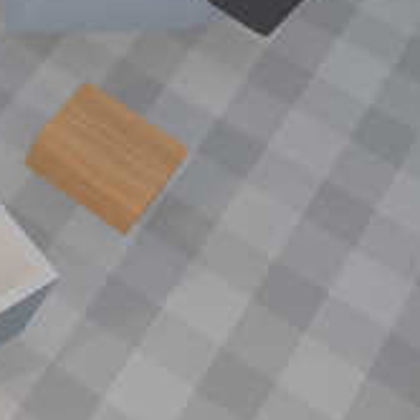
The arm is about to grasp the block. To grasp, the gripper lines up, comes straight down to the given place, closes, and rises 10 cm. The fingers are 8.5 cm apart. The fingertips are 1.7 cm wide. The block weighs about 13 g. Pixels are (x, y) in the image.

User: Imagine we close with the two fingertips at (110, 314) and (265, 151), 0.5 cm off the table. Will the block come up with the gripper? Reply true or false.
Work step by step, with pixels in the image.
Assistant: Way in: clear.
Between the pads: nothing. They close 0.5 cm to the side of it.
Answer: false
